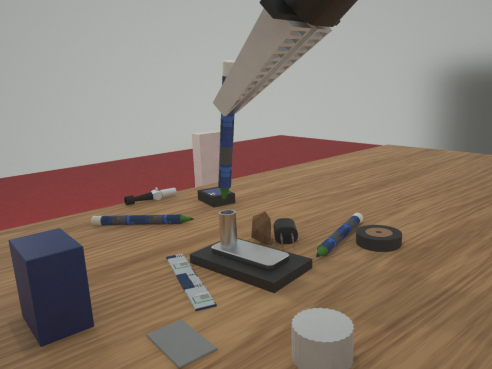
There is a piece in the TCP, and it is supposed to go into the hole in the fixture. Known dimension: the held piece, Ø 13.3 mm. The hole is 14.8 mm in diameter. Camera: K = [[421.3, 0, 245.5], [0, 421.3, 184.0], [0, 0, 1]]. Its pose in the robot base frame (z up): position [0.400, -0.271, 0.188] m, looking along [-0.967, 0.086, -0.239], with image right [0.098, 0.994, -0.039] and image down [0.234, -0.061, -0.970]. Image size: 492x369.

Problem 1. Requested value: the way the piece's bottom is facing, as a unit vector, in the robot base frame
[-0.12, -0.08, -0.99]
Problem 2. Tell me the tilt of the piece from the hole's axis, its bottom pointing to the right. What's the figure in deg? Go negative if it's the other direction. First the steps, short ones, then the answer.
Bottom at (224, 202)
50 mm back along its center line: (225, 156)
If it were straight, that would be at (221, 155)
The difference has a component of 4.3 px to the right
At about 0.99 px/mm, that's 4.3 / 0.99 = 4.3 mm
Its rear end leans asin(4.3 / 50) = 5° that way, so its bottom points to the left
Final answer: -5
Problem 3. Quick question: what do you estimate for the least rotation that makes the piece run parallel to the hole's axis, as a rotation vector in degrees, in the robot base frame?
[5, -7, 0]
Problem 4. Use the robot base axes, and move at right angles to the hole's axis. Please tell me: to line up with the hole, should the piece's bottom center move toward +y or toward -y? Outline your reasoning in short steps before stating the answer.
Move to the right ≈ 2.8 mm, along [0.04, 1.00, 0.00]
Move further from the camera ≈ -1.9 mm, along [-1.00, 0.04, 0.00]
y: 2.8 × 1.0 + -1.9 × 0.04 = 2.7 mm
Final answer: +y
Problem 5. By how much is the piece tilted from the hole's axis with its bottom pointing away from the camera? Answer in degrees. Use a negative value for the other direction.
+7
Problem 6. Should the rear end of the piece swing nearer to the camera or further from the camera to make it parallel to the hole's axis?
further
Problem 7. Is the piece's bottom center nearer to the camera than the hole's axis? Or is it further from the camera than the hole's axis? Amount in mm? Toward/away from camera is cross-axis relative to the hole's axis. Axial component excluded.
Can't tell exactly from this view: probably between 10.0 mm nearer and 5.0 mm further. A closer look or another angle would help.
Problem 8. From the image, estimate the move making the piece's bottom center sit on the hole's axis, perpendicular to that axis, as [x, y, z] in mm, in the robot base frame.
[2.0, 2.7, 0.0]
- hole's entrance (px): (227, 212)
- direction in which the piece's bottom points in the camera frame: [-0.06, 0.94, 0.35]
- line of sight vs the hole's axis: 73°
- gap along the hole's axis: 10.7 mm
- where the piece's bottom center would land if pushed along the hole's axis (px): (224, 211)
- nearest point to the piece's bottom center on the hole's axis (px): (226, 202)
